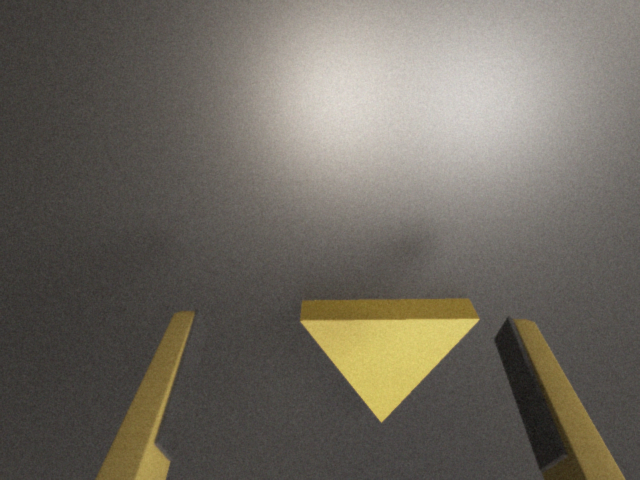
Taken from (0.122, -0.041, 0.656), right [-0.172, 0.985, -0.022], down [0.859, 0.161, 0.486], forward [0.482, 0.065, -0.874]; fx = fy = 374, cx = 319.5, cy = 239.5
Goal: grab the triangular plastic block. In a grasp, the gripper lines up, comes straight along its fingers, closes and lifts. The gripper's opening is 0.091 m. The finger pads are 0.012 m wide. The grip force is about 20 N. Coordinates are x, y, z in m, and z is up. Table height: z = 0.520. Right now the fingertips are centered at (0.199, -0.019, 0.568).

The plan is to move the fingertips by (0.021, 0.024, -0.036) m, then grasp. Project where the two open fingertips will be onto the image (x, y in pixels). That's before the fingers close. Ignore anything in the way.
(284, 308) and (499, 313)

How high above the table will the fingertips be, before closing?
0.011 m

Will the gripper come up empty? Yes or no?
No

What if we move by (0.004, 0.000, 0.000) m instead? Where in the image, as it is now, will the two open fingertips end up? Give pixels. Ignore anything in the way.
(204, 330) and (494, 338)

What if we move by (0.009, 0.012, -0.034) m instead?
(259, 284) and (486, 289)

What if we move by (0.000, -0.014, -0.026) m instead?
(186, 267) and (435, 273)

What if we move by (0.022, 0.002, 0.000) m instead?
(209, 372) and (480, 379)
